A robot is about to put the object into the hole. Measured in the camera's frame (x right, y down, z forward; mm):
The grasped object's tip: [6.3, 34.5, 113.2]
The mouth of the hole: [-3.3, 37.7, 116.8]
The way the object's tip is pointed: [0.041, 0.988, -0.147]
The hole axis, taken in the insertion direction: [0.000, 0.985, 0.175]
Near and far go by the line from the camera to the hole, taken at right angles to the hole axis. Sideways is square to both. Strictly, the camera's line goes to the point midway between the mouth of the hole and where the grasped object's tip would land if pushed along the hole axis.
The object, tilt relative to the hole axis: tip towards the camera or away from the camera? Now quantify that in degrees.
18.5° towards

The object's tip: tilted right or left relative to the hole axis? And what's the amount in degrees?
2.6° right

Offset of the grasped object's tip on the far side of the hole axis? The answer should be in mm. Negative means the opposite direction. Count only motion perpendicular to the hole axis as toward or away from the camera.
-2.8

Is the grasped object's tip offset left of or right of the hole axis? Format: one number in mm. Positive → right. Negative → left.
9.7
